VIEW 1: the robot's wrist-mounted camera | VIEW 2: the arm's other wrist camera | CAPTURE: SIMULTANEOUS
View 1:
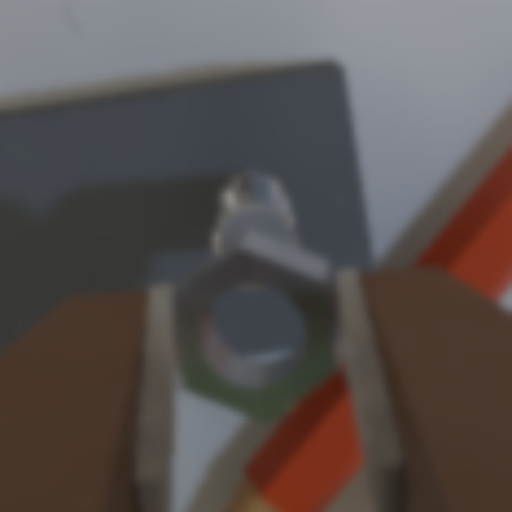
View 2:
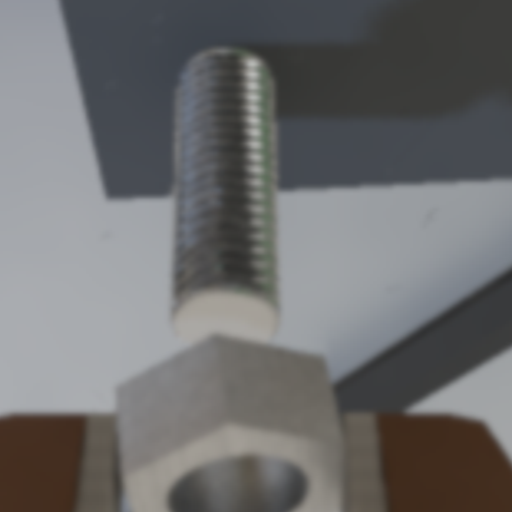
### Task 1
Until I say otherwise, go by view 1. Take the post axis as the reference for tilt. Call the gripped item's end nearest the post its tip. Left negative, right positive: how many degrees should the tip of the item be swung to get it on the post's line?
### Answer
-7°

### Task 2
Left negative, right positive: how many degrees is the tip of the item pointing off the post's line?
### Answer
7°

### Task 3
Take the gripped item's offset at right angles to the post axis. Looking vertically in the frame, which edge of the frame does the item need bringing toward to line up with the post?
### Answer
The top edge

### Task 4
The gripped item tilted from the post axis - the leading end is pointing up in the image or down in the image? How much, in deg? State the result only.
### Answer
up, 4 deg

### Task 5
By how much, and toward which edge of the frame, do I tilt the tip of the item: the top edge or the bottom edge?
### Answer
4° toward the bottom edge
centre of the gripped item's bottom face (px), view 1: [261, 312]
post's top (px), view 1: [256, 247]
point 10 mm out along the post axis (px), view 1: [257, 267]
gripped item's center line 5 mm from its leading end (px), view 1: [255, 329]
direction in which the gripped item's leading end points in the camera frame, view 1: [0.09, -0.06, 0.99]
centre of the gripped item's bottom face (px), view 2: [224, 403]
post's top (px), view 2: [225, 324]
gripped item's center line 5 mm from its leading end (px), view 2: [234, 470]
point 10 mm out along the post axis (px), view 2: [224, 447]
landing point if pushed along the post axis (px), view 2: [224, 288]
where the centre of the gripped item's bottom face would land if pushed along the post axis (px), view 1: [259, 291]
